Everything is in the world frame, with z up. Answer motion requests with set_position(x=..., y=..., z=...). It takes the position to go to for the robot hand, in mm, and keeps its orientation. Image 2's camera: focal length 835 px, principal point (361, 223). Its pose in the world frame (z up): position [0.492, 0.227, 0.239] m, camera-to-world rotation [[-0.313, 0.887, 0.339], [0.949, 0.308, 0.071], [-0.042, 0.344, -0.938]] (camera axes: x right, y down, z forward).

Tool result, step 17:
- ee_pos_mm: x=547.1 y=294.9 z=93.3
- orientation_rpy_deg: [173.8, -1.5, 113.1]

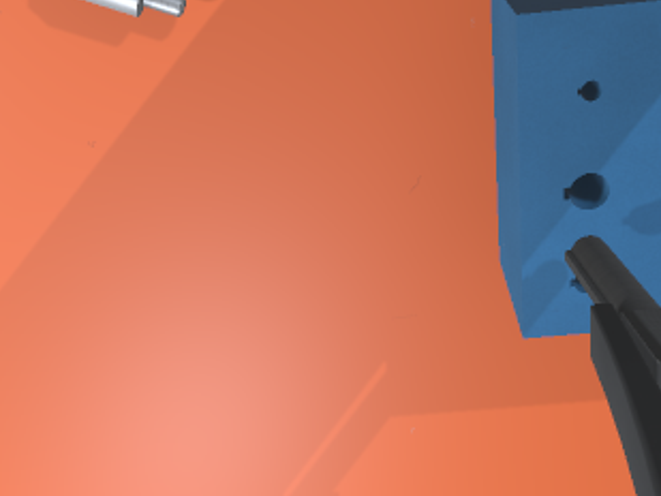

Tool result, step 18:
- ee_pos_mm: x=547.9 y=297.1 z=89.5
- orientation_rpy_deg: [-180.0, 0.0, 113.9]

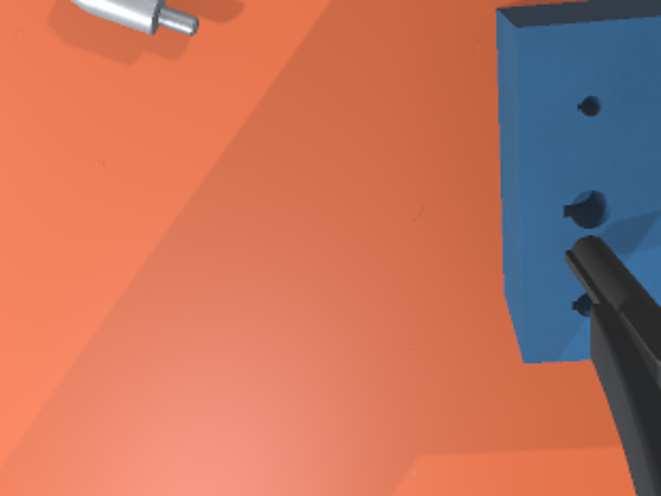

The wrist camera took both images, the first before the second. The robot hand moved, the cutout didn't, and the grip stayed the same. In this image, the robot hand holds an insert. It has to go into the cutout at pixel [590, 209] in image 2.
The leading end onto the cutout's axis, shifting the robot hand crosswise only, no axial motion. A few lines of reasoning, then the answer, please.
Now at x=547.9 y=297.1 z=89.5
Move by x=-9.2 y=-2.5 z=0.0
x: 547.9 - 9.2 = 538.7
y: 297.1 - 2.5 = 294.6
z: 89.5 + 0.0 = 89.5
Answer: set_position(x=538.7, y=294.6, z=89.5)
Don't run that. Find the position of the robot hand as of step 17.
x=547.1 y=294.9 z=93.3
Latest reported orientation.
[-180.0, 0.0, 113.9]
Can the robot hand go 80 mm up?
set_position(x=547.9, y=297.1, z=169.5)
